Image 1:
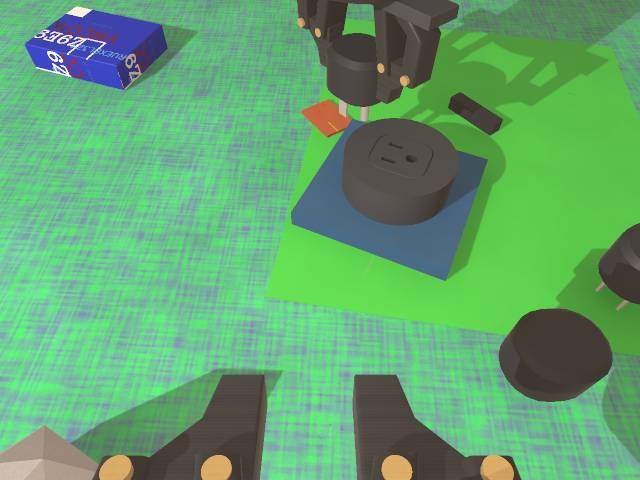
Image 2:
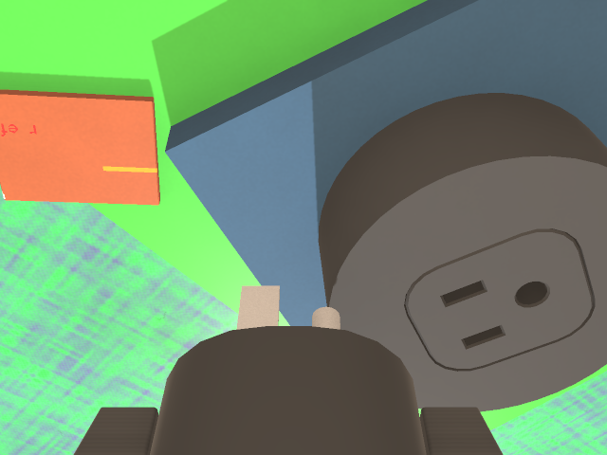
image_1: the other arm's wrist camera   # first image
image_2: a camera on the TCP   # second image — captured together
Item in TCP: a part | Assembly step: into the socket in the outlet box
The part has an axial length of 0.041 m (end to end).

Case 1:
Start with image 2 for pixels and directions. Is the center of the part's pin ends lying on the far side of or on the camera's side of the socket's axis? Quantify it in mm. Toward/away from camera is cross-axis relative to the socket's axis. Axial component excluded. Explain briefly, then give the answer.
Image 2: leading end at (292, 314), socket at (500, 306)
Image 1: leading end at (357, 114), socket at (401, 155)
Let g be the gap along the axis, d the offset away from image 2's camera, and s the offset to the right in image 2
s ≈ -36.1 mm
In image 2 it looks -11.6 mm out along the axis: 0.74 g + 0.66 d + 0.14 s = -11.6
In image 1 it looks 18.0 mm out along the axis: 0.75 g - 0.62 d - 0.23 s = 18.0
Solving: g = 2.5 mm, d = -12.7 mm
=> 12.7 mm to the camera's side
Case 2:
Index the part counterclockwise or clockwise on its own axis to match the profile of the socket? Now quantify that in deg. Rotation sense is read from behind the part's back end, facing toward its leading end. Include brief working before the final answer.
Across its leading end, its midline runs from (244, 314) to (339, 314)
Matched to the socket, that would run from (250, 329) to (335, 299)
So it's rolled about 26° clockwise
=> 26 degrees counterclockwise
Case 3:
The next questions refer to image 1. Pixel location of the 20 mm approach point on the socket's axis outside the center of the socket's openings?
(407, 125)
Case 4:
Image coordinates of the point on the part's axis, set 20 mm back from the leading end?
(358, 83)
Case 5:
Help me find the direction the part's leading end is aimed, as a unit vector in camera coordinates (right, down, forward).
[0.02, 0.64, 0.77]
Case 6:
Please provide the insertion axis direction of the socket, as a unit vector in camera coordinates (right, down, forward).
[-0.02, 0.61, 0.80]
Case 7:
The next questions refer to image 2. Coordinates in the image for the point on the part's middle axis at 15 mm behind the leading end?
(290, 383)
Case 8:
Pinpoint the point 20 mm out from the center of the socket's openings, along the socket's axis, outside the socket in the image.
(541, 394)
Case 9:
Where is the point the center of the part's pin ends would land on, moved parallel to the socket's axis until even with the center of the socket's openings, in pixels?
(291, 305)
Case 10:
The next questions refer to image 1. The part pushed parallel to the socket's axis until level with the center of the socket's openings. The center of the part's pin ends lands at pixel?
(357, 118)
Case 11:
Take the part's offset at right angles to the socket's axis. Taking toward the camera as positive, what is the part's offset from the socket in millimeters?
-26.6 mm
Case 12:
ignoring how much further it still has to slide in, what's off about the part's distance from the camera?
it's too far
